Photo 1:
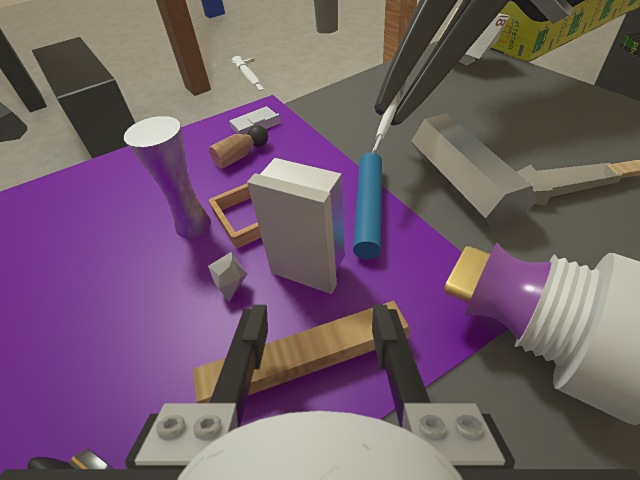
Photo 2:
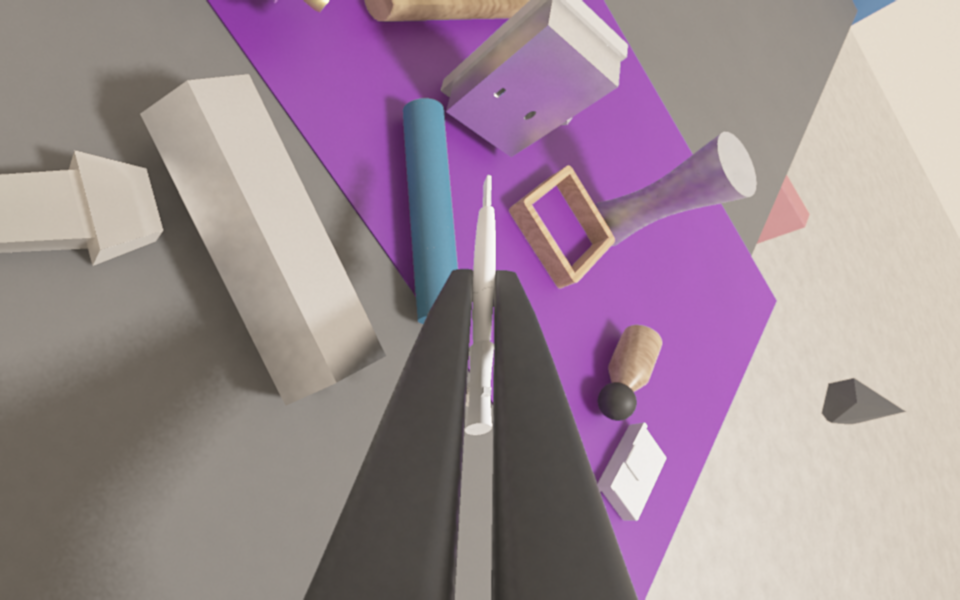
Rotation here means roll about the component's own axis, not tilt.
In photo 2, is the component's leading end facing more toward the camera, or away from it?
Away

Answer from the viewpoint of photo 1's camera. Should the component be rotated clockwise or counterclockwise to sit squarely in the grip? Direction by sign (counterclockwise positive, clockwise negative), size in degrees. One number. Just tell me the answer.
-16.2
